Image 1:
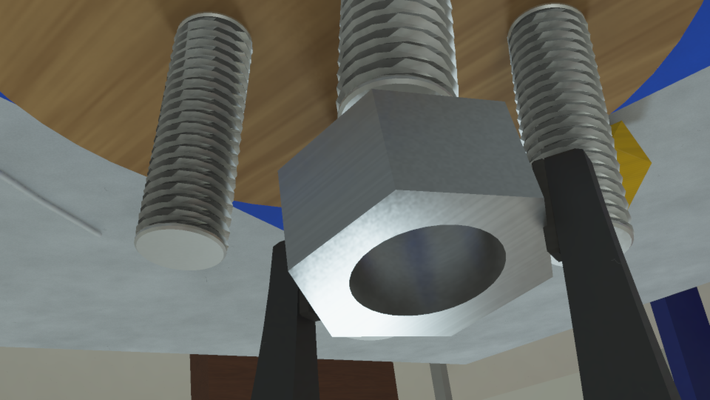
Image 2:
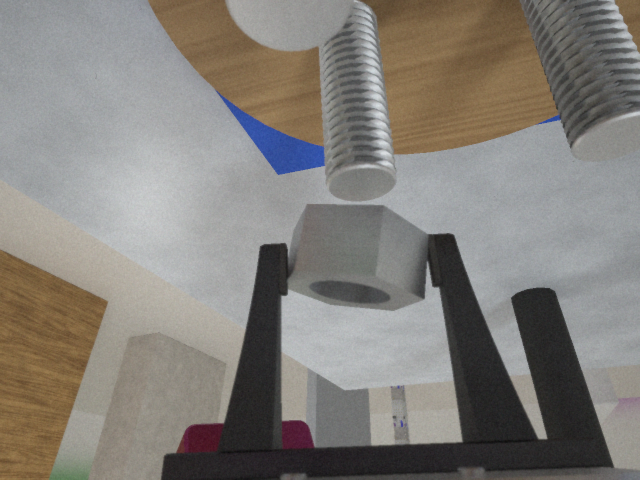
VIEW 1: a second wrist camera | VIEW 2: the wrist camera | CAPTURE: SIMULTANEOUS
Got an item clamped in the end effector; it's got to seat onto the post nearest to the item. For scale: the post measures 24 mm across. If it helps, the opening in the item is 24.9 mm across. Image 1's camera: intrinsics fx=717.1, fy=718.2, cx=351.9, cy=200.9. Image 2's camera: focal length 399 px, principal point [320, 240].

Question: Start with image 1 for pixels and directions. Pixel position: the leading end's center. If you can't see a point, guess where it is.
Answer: [403, 177]
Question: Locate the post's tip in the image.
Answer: [397, 122]
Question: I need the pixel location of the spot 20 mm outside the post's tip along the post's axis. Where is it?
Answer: [400, 211]
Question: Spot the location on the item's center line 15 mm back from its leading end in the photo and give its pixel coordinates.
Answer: [420, 246]
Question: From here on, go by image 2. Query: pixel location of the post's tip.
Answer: [361, 185]
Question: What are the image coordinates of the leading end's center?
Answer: [357, 231]
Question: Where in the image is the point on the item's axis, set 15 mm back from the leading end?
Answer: [351, 276]
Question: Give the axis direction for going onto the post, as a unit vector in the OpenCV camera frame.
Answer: [-0.04, -0.92, 0.38]
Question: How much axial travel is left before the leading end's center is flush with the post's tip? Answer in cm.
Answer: 1.51 cm
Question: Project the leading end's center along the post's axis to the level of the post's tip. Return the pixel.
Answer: [354, 190]
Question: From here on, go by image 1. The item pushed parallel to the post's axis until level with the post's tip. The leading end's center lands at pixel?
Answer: [401, 109]
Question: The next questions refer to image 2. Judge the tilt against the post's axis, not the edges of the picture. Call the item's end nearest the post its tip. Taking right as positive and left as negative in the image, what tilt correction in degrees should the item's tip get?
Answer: -11°
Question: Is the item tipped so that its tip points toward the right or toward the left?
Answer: Its tip points toward the right.
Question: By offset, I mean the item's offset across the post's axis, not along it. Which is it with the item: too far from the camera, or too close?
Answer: Too far from the camera, 2.6 mm.
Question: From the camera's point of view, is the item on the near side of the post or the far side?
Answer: The far side.
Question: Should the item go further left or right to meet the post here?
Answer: right
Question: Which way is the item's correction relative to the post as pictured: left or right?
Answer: Right
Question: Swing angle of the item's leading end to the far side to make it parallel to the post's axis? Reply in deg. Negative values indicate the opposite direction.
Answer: 0
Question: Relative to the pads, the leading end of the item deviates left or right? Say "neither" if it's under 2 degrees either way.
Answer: right
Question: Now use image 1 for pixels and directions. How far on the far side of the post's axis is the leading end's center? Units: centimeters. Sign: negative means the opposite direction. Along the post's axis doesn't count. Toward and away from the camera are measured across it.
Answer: -0.36
